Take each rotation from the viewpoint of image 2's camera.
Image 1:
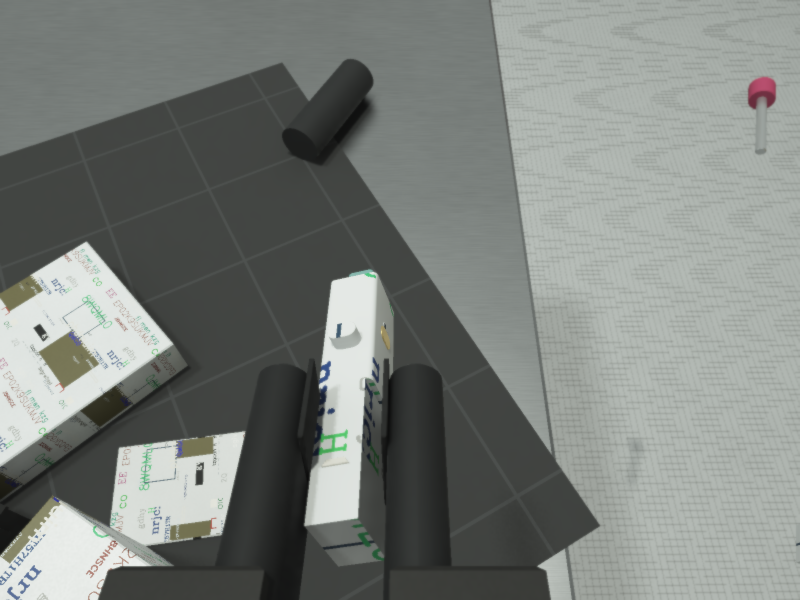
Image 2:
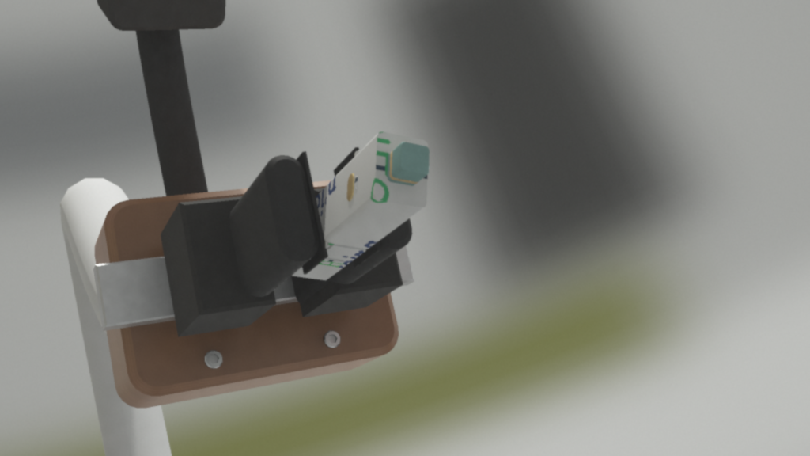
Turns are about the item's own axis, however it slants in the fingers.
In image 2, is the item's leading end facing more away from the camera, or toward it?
Toward
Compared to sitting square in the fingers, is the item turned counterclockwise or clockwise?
Clockwise
